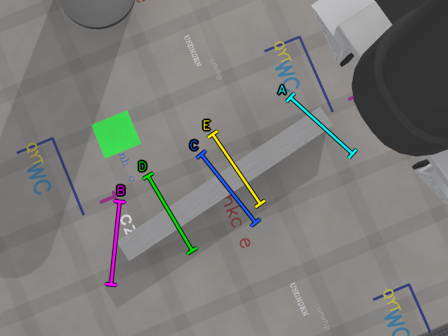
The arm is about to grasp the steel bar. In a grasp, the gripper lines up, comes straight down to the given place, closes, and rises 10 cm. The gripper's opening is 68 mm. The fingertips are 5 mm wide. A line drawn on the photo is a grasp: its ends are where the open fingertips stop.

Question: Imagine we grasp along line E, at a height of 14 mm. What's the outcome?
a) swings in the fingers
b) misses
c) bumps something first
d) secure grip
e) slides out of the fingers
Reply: d
